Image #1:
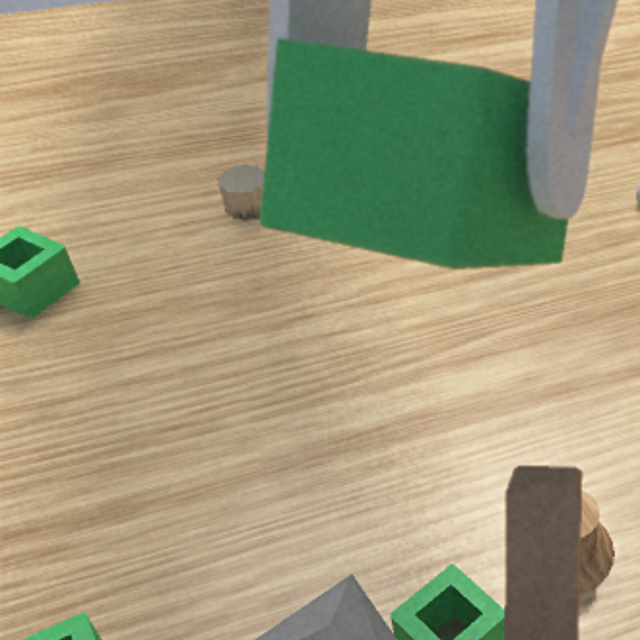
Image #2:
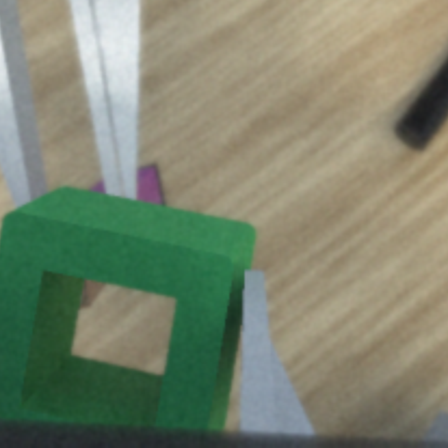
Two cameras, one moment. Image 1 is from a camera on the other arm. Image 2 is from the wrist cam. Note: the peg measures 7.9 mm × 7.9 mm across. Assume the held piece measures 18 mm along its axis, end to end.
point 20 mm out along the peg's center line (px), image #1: (548, 294)
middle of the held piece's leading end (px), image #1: (419, 246)
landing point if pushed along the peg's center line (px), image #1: (421, 468)
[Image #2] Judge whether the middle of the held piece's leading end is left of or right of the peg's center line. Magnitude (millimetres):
right, 13.6 mm
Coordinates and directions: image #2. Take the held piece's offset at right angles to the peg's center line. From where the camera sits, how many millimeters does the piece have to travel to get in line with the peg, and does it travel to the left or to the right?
13.6 mm, to the left
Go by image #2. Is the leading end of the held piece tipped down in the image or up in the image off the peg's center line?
up
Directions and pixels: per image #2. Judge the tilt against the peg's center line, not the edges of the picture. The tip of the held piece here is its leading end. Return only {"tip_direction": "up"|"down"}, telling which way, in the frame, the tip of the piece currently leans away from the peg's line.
{"tip_direction": "up"}
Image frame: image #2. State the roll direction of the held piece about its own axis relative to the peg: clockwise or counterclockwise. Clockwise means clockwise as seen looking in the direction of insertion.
clockwise
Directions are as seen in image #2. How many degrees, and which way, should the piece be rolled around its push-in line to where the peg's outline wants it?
22° counterclockwise.
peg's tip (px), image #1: (545, 474)
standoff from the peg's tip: 24.7 mm
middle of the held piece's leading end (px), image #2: (139, 307)
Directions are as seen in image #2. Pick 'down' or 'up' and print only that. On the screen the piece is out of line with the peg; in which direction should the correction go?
down
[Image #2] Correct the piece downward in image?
Yes
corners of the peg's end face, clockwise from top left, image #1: (519, 465), (575, 466), (572, 484), (513, 483)
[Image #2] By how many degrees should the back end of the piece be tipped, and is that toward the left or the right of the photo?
7°, toward the right.
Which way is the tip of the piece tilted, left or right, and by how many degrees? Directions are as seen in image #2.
Right, 7 degrees
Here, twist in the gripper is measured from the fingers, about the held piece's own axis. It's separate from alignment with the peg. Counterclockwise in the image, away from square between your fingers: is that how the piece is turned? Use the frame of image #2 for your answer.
No
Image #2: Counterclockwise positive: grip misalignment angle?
-8°
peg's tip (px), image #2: (55, 285)
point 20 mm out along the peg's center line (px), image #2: (26, 317)
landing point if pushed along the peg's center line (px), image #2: (156, 268)
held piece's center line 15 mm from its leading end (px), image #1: (437, 101)
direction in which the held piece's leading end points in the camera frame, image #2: [0.17, 0.08, 0.98]
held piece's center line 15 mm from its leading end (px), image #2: (105, 344)
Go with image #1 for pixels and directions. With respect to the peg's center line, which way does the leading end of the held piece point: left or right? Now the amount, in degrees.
left, 8 degrees
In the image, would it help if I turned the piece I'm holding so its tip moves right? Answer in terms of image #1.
Yes
